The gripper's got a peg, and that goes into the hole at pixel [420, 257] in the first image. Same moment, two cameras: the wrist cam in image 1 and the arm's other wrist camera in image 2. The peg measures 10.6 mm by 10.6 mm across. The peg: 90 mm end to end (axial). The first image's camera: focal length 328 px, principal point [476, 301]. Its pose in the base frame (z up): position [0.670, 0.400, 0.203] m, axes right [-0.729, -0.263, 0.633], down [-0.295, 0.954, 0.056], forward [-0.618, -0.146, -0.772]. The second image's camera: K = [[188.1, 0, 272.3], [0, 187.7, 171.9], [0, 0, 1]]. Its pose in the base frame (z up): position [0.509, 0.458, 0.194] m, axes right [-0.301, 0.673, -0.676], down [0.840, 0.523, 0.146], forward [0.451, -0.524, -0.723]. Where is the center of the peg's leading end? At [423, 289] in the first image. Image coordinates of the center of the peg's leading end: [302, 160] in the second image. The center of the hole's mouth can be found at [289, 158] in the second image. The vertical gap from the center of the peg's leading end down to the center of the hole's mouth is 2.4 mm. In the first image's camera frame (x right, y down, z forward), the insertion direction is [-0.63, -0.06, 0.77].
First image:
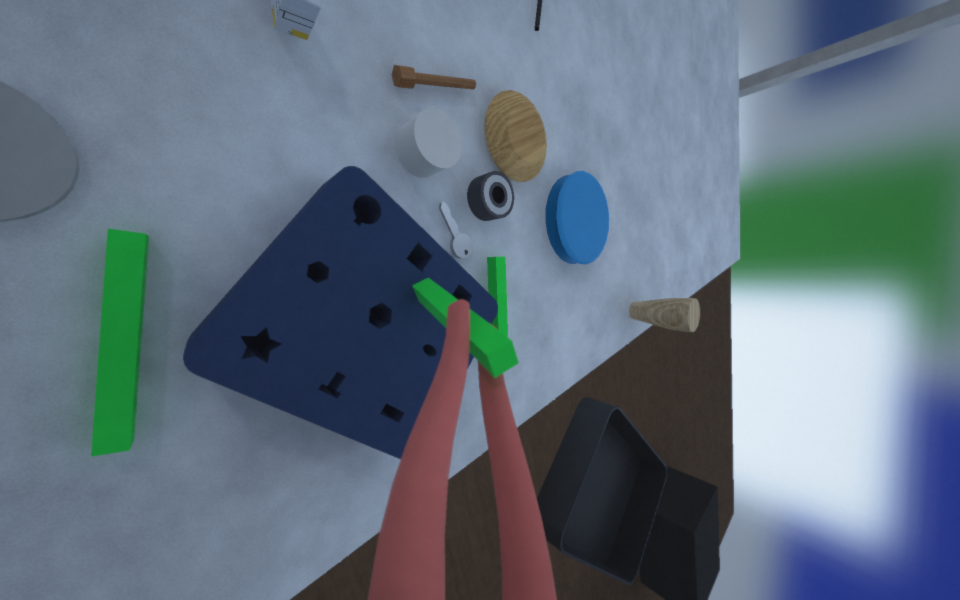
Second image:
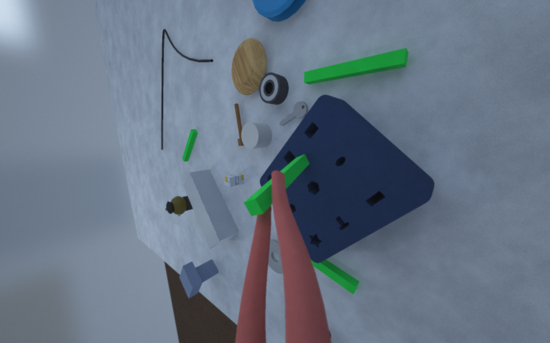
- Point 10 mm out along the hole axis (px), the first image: [429, 256]
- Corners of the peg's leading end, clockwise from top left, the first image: [412, 285], [428, 277], [434, 293], [418, 301]
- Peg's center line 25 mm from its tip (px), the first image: [438, 302]
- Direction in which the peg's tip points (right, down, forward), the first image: [-0.45, -0.31, 0.84]
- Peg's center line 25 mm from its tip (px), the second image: [293, 169]
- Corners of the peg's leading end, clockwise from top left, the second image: [296, 157], [304, 154], [309, 163], [300, 166]
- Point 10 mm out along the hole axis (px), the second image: [283, 159]
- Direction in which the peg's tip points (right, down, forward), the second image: [0.47, -0.38, 0.80]
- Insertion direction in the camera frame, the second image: [0.68, -0.15, 0.72]
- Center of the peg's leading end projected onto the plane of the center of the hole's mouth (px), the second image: [304, 160]
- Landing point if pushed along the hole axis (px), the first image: [421, 289]

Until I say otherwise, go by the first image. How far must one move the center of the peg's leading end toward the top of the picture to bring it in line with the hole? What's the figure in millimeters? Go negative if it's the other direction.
+18.7

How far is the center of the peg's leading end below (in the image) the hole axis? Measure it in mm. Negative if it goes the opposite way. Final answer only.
+18.7

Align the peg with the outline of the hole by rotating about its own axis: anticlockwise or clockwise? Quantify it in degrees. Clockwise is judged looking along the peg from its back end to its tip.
Anticlockwise, 25.3°

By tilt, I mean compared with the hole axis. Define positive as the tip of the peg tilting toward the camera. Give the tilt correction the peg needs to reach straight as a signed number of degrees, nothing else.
12.0

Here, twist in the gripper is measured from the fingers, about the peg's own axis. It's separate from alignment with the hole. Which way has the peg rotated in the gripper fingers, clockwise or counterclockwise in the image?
Clockwise

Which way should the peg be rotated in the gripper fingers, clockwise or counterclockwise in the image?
Counterclockwise

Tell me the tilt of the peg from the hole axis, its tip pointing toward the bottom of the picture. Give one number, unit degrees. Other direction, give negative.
-14.0

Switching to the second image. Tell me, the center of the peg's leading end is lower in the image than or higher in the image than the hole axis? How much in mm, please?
Lower, 4.8 mm

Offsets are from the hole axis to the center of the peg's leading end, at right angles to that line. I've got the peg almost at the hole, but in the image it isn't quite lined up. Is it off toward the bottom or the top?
bottom
